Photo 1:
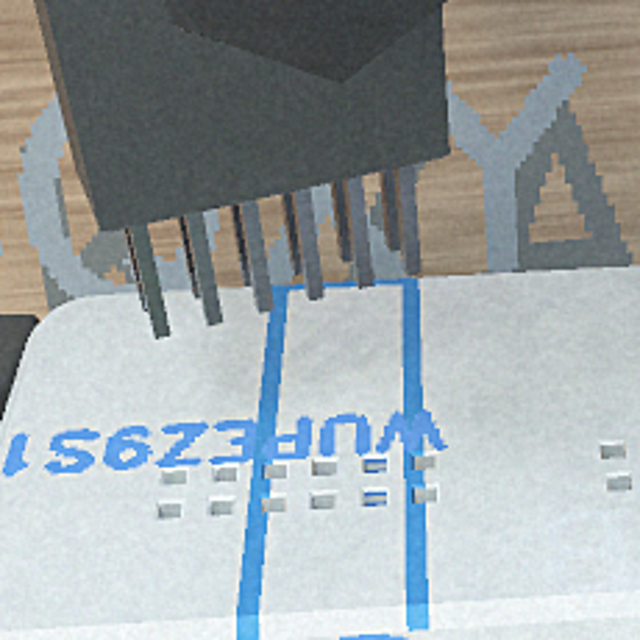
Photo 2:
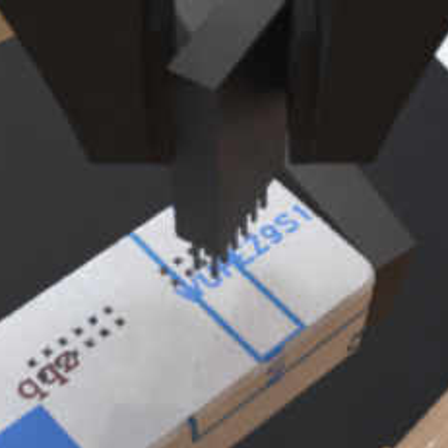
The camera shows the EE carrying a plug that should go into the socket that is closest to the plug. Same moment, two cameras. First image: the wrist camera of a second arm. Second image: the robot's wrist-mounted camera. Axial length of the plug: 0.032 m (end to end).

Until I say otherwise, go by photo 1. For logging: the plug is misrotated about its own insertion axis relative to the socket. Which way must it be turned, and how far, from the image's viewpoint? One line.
clockwise 19 degrees
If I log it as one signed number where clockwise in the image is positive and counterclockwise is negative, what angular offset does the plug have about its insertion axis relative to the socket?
-19°
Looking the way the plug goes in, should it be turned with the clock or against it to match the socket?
With it
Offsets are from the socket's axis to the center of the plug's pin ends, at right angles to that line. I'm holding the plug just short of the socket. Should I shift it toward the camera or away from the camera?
I should shift it toward the camera.
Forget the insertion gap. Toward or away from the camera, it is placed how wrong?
Too far away from the camera
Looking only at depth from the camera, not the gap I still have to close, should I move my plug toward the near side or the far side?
Toward the near side.
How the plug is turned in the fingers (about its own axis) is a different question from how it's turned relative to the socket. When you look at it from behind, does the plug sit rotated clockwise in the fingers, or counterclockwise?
clockwise
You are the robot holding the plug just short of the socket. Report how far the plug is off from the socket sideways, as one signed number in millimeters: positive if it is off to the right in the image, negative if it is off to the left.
+0.7 mm
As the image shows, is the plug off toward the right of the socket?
Yes
